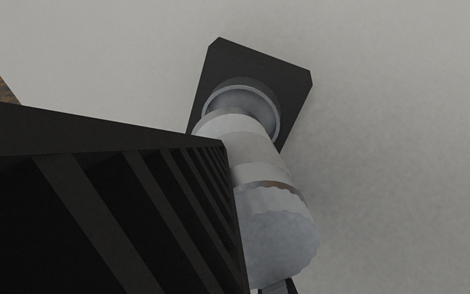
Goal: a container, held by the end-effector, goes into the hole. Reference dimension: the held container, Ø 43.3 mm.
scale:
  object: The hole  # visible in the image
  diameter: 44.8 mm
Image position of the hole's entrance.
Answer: (239, 123)

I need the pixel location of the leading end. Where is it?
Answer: (227, 140)

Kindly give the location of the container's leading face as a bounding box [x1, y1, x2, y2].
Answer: [193, 109, 260, 168]

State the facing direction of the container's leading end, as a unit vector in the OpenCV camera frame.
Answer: [-0.19, -0.51, 0.84]

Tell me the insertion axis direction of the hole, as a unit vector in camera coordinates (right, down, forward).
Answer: [0.15, -0.49, 0.86]

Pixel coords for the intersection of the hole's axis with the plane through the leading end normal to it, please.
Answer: (235, 136)

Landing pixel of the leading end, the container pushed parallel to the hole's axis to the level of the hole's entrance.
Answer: (232, 127)

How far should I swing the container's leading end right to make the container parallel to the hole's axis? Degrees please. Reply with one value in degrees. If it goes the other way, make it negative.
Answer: 19

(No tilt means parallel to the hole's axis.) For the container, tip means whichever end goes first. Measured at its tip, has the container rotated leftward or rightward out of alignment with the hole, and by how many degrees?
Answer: Leftward, 19°

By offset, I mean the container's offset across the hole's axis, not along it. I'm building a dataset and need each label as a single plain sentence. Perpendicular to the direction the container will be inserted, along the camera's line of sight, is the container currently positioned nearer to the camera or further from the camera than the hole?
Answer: It is positioned further from the camera.

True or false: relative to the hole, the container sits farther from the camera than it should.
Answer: True
